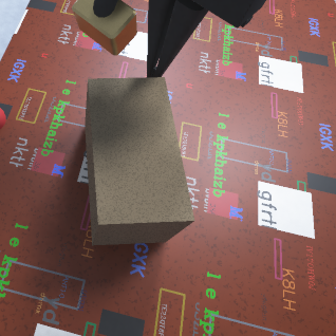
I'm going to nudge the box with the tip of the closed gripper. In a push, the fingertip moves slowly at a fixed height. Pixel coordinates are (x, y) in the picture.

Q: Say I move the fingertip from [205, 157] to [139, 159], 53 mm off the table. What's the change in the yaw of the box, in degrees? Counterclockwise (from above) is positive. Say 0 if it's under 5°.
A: 0
